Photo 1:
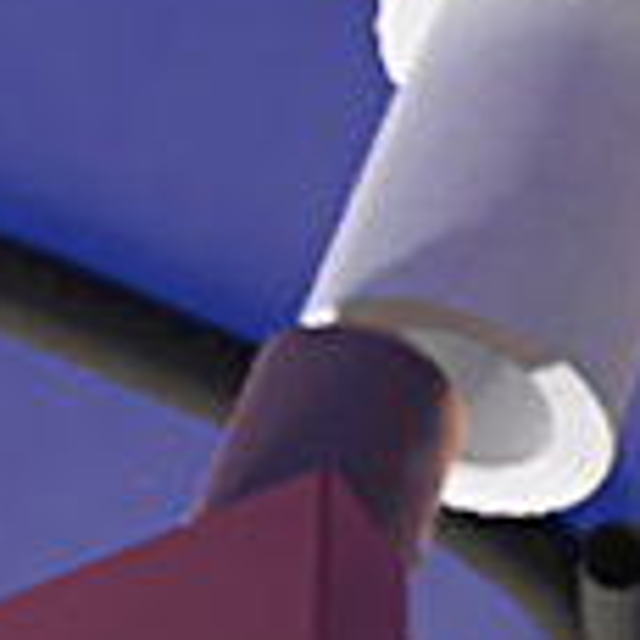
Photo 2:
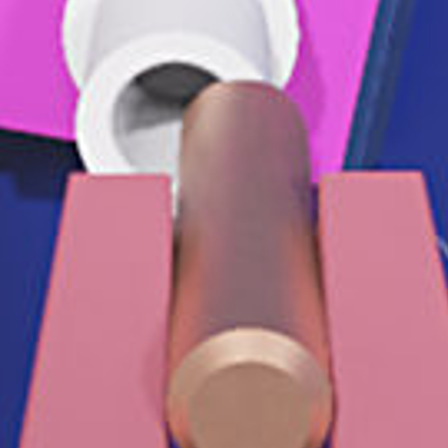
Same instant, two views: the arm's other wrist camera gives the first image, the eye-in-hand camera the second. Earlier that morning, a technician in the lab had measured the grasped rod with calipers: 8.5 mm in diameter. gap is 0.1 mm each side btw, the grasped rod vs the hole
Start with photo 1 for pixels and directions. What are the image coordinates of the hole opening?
(448, 406)
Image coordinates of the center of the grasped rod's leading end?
(372, 371)
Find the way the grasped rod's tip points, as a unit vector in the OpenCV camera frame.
[0.33, -0.68, 0.65]
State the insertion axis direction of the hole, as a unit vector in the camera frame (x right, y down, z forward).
[0.33, -0.68, 0.65]
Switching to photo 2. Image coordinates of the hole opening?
(176, 125)
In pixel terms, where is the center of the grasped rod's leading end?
(243, 132)
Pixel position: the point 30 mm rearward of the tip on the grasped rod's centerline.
(248, 345)
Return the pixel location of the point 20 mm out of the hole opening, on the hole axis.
(169, 254)
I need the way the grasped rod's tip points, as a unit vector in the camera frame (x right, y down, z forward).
[0.00, -0.20, 0.98]
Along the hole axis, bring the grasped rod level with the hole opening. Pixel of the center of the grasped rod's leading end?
(243, 121)
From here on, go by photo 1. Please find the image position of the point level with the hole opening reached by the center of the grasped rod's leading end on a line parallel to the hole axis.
(388, 332)
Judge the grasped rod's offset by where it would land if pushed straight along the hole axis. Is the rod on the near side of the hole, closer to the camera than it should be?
Yes
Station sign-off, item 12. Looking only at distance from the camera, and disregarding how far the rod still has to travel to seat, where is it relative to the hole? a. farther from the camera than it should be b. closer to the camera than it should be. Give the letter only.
b
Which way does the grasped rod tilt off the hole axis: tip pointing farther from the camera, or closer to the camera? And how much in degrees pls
0°
